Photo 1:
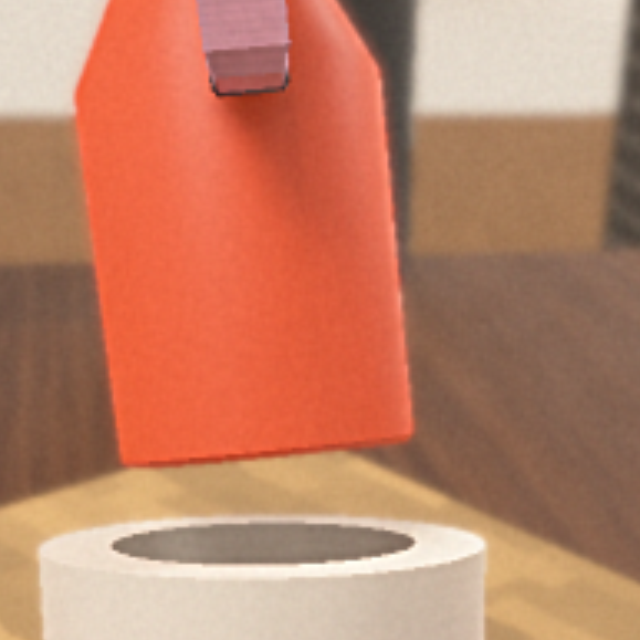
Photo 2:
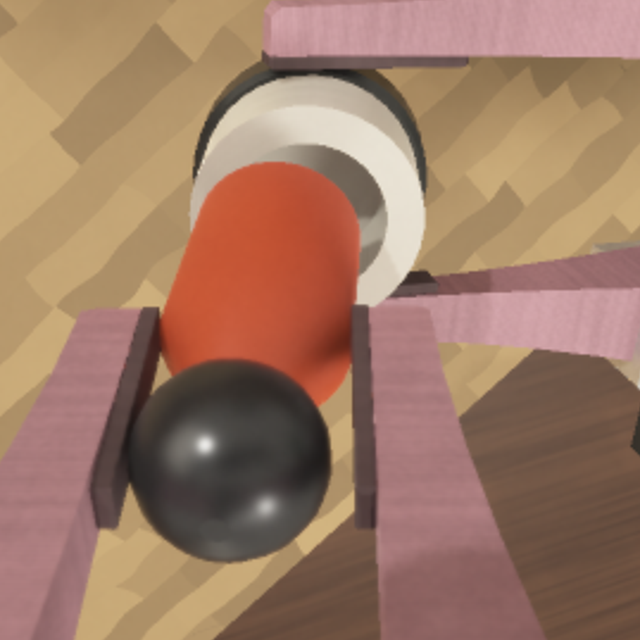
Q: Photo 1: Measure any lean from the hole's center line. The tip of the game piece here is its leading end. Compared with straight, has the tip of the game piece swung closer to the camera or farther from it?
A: closer
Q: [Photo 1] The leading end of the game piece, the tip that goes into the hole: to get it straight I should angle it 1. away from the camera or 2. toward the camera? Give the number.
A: 1
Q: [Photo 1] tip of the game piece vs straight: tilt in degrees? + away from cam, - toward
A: -3°
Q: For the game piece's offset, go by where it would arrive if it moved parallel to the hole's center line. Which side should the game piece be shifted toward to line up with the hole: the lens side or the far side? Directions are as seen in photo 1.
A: the lens side
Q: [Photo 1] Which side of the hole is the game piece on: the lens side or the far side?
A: the far side
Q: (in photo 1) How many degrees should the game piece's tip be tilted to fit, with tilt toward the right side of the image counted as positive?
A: -5°
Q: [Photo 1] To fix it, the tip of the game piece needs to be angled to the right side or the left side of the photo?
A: It needs to be angled to the left side.
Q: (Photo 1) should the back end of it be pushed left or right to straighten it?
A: right
